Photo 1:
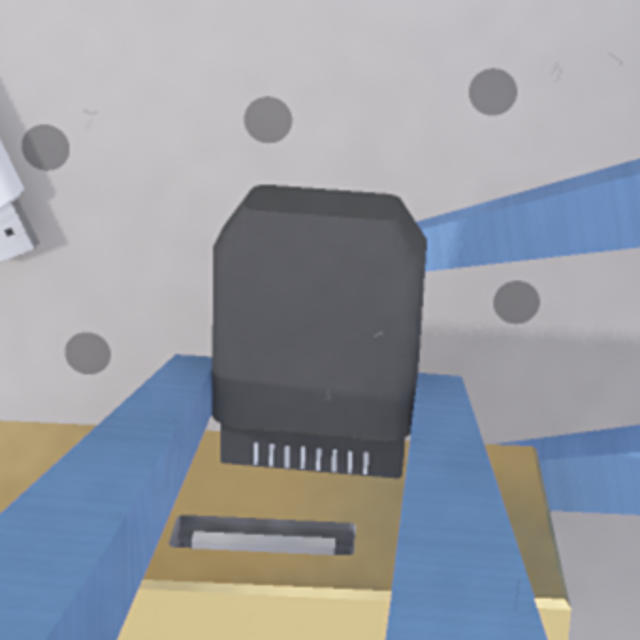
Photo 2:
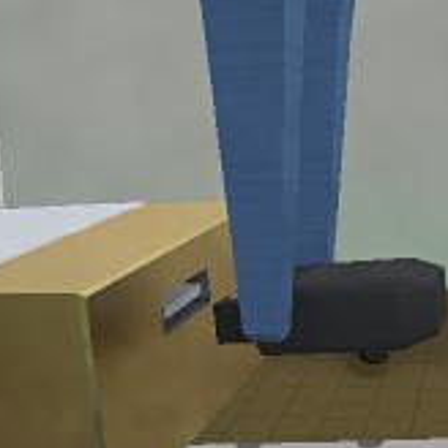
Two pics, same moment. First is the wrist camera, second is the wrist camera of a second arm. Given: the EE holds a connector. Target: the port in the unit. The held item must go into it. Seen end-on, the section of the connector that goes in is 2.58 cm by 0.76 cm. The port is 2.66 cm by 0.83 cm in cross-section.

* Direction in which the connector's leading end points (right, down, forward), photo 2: [-0.95, 0.04, 0.31]

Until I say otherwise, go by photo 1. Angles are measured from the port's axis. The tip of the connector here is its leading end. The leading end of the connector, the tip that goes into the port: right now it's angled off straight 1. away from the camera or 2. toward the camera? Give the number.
1
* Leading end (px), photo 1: (313, 457)
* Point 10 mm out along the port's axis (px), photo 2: (233, 300)
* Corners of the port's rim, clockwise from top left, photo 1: (177, 514), (356, 522), (354, 556), (167, 547)
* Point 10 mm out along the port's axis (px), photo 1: (266, 473)
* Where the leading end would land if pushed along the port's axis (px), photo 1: (310, 536)
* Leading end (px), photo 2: (236, 310)
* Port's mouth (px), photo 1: (264, 534)
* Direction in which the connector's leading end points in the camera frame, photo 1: [-0.05, 0.95, 0.31]
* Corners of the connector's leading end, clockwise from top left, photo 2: (211, 304), (254, 279), (258, 315), (217, 345)
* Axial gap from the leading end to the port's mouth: 0.013 m
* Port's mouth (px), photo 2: (187, 300)

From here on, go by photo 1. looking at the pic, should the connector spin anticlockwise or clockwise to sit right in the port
anticlockwise

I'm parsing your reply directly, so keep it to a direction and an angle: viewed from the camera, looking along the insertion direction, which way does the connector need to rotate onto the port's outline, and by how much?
counterclockwise 4°
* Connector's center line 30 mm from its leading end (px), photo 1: (321, 266)
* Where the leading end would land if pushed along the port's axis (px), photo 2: (175, 309)
